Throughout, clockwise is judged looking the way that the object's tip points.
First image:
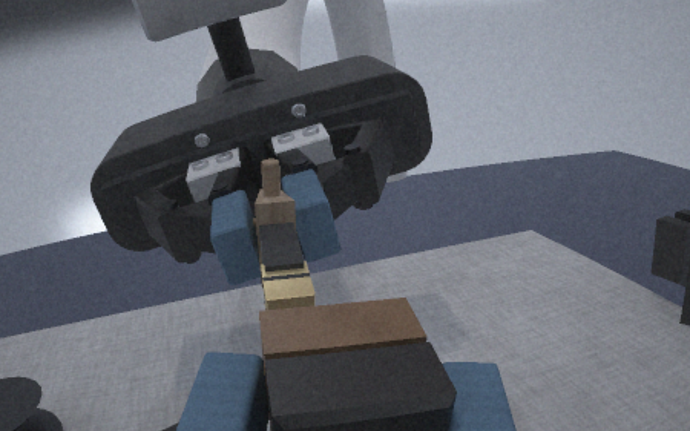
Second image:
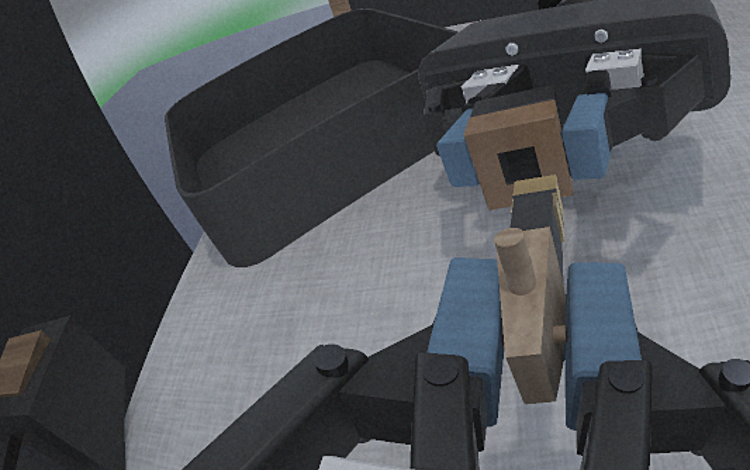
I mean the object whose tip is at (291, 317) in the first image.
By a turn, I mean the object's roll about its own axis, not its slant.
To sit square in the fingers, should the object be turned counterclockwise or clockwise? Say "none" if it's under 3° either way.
clockwise
